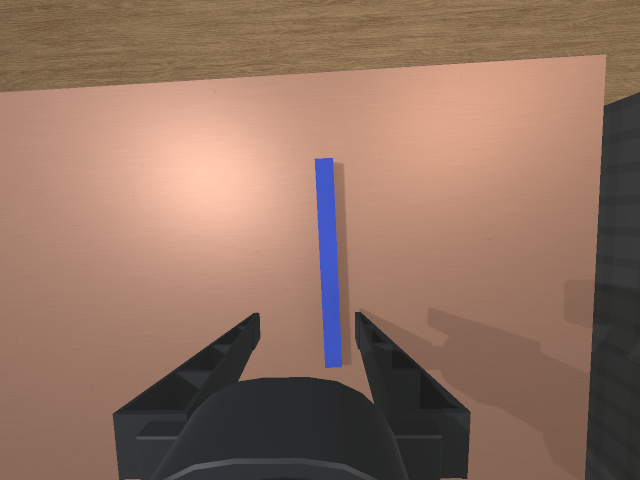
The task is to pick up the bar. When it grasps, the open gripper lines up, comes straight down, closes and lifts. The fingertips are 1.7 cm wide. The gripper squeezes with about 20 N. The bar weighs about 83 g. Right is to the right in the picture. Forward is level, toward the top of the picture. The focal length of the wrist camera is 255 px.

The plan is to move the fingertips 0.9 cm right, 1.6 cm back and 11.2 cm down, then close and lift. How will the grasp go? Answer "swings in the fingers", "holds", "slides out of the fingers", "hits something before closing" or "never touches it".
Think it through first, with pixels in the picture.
Open fingertips: (293, 295) and (349, 294)
Their height above the table: 2.3 cm
Way in: clear.
Between the pads: nothing. They close 0.2 cm short of it.
Answer: never touches it

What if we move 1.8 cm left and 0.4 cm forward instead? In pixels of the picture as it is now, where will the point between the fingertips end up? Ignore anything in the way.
(279, 318)

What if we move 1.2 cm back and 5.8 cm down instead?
(311, 309)

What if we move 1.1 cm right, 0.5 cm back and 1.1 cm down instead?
(324, 325)
